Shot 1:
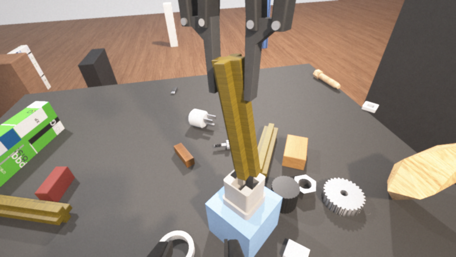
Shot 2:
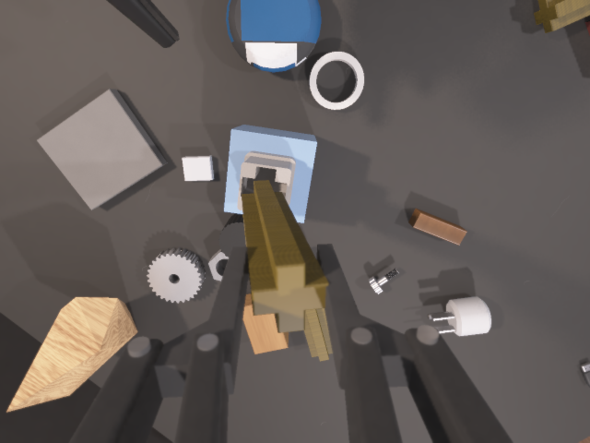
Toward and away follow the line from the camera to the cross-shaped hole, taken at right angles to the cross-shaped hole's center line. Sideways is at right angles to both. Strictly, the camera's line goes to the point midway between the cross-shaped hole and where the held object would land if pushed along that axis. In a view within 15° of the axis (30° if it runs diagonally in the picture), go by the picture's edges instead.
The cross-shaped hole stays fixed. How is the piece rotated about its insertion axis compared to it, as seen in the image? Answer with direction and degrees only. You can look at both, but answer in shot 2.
counterclockwise 9.2 degrees
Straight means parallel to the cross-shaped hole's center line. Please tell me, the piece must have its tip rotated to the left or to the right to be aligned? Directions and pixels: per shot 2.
To the right.
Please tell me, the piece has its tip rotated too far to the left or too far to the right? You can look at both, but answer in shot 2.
Too far to the left.
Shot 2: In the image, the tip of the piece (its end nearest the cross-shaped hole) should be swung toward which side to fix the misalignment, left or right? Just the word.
right
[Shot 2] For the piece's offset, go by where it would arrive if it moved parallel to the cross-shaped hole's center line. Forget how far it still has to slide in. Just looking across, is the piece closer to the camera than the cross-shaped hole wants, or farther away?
farther away
